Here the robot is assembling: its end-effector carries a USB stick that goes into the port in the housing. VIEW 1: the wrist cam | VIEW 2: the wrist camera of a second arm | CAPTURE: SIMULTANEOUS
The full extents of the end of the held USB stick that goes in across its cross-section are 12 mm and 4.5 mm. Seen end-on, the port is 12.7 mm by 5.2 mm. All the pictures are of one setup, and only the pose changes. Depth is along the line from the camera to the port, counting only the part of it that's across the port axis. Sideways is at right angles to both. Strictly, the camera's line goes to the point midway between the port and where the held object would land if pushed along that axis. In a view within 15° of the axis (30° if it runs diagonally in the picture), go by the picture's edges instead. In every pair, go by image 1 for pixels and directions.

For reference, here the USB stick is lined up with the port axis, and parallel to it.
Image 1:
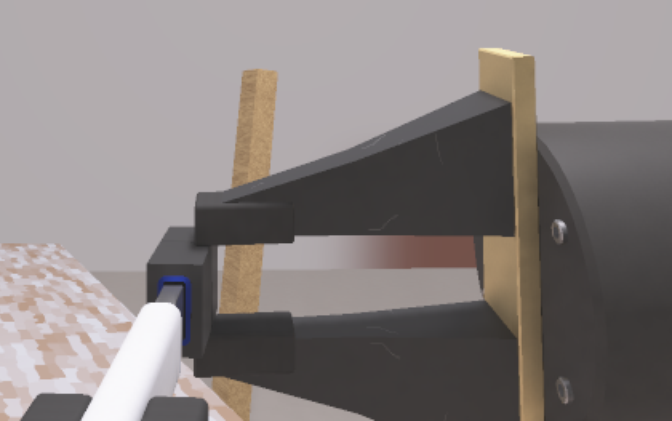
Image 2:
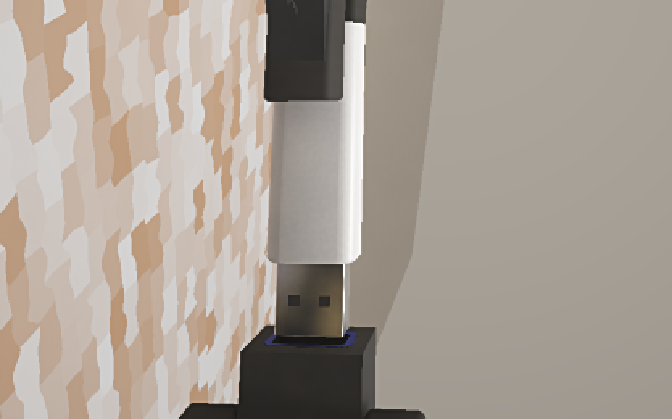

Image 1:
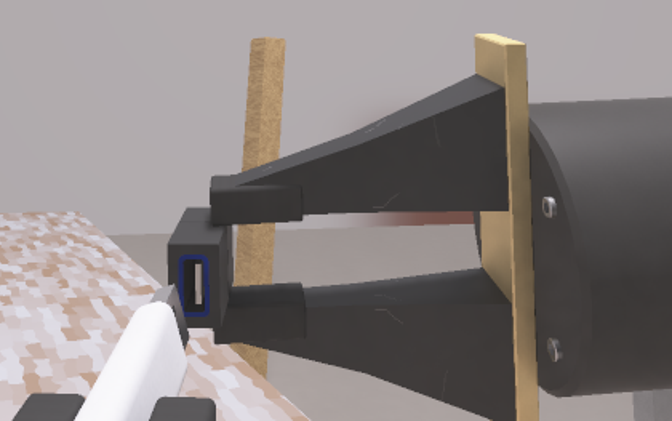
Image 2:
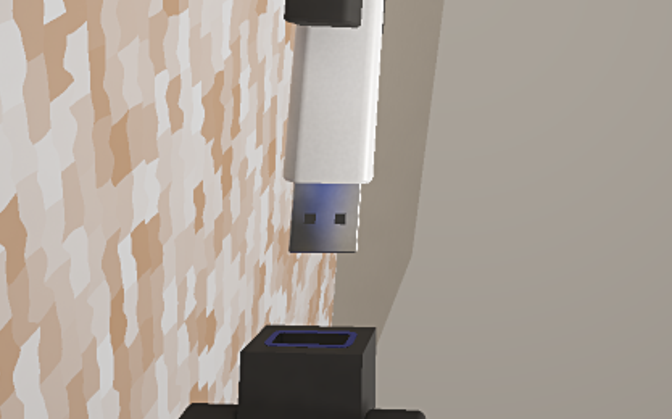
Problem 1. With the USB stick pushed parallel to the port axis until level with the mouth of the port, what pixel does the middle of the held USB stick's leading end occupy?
[186, 281]
